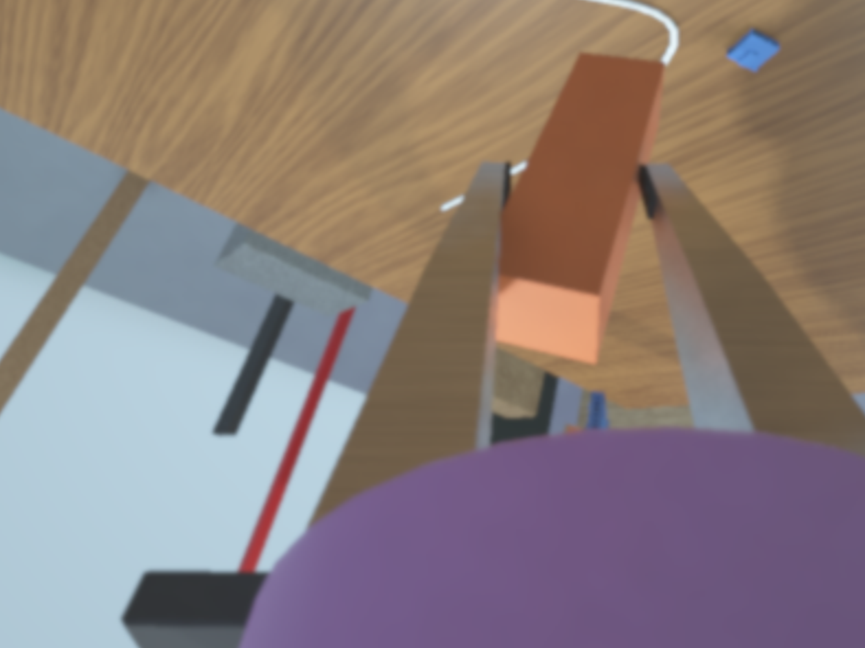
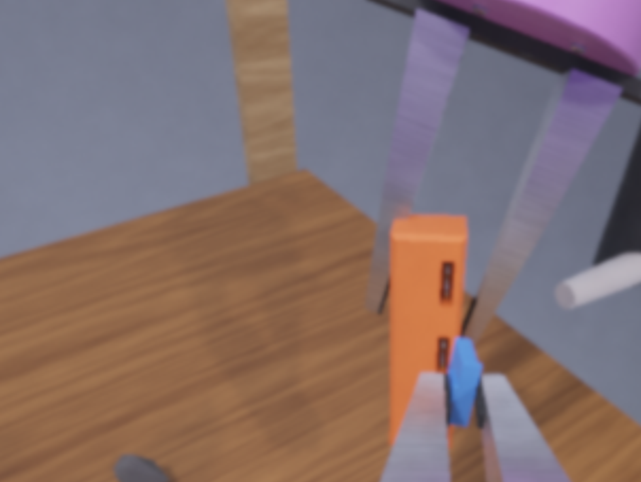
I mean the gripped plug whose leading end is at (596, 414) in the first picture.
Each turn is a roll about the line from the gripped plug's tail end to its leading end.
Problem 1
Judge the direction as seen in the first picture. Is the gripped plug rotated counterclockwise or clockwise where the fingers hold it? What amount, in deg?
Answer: 8° counterclockwise
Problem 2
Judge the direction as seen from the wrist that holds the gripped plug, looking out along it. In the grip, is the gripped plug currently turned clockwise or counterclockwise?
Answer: clockwise
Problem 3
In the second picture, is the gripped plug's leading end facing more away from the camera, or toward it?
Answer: away
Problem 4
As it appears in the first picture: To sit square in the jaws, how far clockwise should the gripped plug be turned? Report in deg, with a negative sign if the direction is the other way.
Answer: 8
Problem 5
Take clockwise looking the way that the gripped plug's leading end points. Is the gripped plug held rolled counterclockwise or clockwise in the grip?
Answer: clockwise
